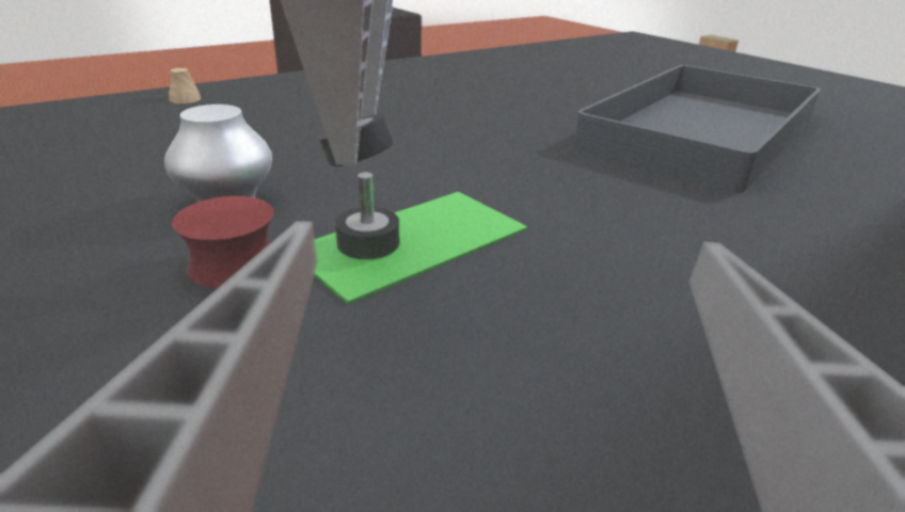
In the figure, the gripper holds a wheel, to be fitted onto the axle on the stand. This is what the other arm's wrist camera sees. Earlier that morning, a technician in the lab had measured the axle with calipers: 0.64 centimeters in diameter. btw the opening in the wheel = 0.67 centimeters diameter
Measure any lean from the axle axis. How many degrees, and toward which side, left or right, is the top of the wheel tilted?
18 degrees, left

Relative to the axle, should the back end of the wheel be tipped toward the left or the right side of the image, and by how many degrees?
Toward the right side, 18 degrees

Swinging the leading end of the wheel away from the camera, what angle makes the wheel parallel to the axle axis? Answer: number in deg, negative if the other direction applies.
+10

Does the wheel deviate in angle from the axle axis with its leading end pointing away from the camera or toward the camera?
Toward
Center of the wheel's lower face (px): x=361, y=154
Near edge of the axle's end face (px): x=365, y=178
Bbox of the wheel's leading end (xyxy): [329, 141, 393, 167]
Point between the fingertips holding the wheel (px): x=355, y=150
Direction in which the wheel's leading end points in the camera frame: [0.30, 0.87, 0.38]
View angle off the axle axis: 67°
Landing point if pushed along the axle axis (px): x=362, y=175
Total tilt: 20°
